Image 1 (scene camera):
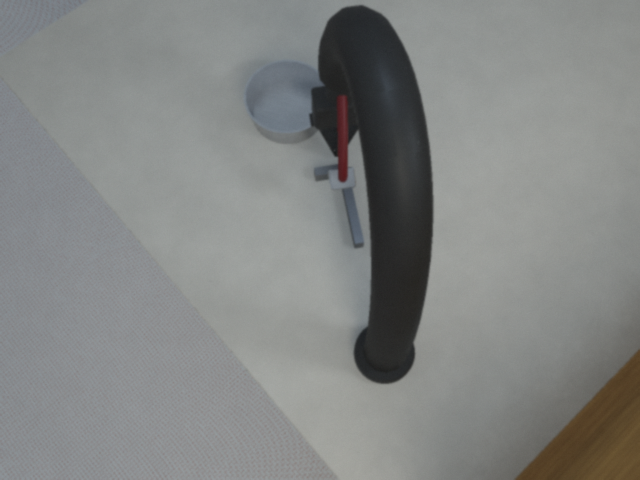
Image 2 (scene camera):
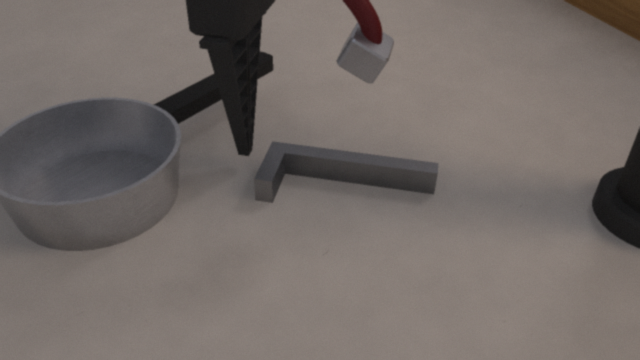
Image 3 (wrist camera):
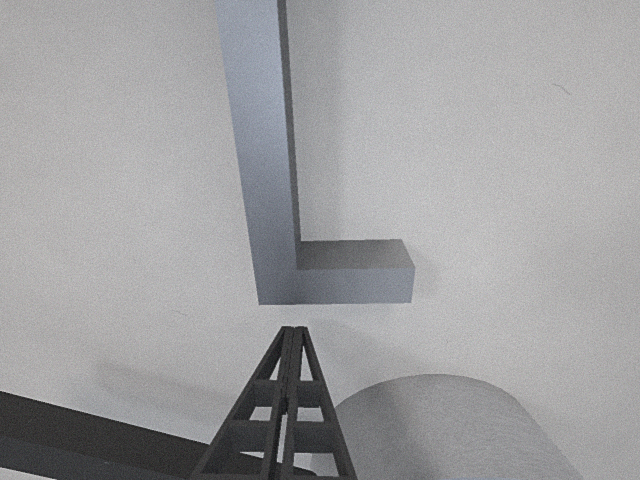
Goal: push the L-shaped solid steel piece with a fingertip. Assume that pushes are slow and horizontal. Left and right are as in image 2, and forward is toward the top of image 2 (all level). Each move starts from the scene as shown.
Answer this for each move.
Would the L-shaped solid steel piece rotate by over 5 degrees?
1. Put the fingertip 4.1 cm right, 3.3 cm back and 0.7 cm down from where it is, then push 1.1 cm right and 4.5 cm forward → Yes.
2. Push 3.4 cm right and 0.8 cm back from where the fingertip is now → No.
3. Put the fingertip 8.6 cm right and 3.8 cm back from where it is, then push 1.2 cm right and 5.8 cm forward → Yes.
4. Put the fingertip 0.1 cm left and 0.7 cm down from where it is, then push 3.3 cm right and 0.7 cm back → No.
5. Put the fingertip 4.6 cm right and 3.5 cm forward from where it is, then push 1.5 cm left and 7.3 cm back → Yes.
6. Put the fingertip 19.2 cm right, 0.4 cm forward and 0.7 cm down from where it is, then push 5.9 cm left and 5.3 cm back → Yes.
